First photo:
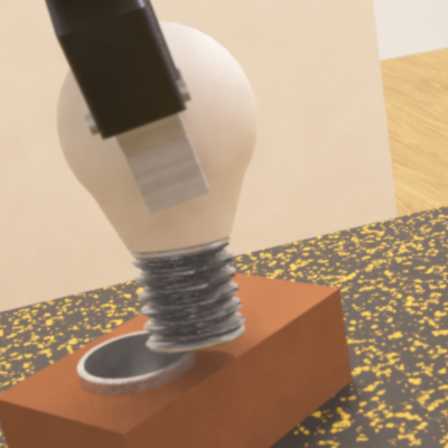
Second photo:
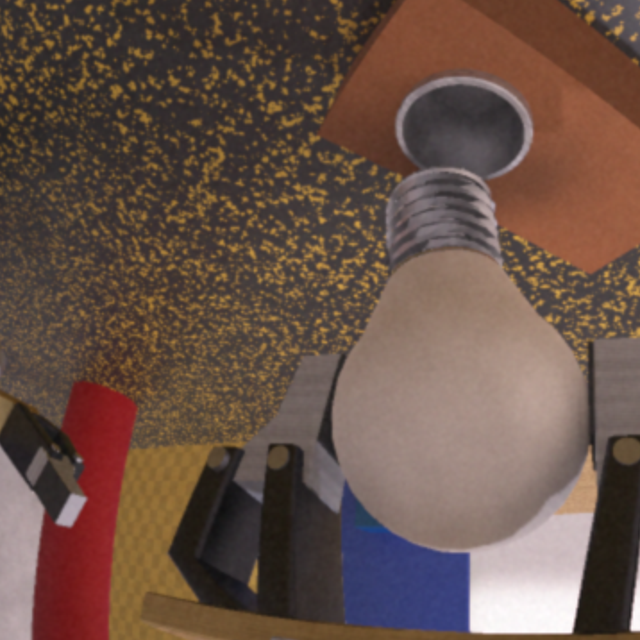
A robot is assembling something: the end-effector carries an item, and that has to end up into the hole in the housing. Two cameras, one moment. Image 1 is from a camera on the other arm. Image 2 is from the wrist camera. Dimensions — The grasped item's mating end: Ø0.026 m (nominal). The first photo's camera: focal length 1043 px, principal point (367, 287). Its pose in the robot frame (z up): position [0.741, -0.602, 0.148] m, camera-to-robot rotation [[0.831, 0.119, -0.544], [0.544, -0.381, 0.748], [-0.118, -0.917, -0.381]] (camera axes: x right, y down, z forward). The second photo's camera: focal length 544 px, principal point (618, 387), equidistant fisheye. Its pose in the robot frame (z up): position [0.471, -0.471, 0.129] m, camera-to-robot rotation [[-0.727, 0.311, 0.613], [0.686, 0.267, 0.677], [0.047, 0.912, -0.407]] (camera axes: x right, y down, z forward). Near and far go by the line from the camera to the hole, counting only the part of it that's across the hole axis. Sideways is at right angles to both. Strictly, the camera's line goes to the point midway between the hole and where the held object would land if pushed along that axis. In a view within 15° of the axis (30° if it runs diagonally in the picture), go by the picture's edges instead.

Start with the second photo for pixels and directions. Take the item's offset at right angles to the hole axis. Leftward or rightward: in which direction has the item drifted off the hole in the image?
Leftward
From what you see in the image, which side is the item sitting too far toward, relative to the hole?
The left
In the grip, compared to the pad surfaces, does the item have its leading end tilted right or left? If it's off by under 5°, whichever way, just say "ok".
left
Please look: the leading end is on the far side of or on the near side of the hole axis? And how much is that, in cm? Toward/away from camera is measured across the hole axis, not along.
far side, 1.8 cm
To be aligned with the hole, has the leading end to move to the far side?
no
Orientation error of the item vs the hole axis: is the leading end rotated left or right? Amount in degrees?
left, 11°
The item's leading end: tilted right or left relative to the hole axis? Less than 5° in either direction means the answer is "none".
left
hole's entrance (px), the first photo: (135, 354)
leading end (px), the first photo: (197, 340)
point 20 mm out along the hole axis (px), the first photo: (119, 284)
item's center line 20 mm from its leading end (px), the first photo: (184, 264)
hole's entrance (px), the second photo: (462, 134)
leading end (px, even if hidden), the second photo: (439, 202)
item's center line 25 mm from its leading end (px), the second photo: (446, 285)
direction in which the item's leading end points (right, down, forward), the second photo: [-0.24, -0.90, 0.37]
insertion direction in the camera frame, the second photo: [-0.05, -0.91, 0.41]
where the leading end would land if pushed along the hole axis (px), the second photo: (442, 189)
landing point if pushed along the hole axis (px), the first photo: (200, 355)
